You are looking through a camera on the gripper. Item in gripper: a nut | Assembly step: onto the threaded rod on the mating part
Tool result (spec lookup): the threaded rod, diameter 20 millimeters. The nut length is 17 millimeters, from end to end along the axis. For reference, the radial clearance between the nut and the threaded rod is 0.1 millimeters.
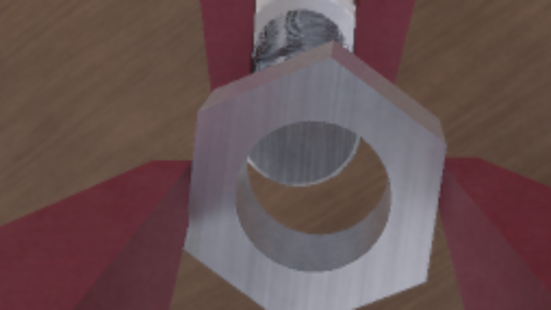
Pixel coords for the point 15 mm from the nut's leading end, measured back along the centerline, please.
(313, 193)

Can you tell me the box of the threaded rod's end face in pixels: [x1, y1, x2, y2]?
[239, 68, 357, 183]

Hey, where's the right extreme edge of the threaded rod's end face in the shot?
(357, 126)

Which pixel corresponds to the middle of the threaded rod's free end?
(298, 126)

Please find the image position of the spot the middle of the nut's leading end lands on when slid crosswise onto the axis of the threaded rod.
(297, 145)

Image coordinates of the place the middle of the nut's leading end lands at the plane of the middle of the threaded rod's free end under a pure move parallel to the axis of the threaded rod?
(317, 146)

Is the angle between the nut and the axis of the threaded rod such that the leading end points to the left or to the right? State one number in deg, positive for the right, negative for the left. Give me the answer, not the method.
3

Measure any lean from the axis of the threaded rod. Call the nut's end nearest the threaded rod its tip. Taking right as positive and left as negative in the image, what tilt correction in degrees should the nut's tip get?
-3°

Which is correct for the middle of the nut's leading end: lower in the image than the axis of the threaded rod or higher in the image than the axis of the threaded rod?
Lower

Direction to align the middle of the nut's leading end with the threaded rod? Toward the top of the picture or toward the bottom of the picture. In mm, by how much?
Up, 3.2 mm

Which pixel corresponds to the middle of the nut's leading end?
(318, 166)

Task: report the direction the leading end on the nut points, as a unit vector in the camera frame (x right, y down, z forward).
[0.07, -0.20, 0.98]
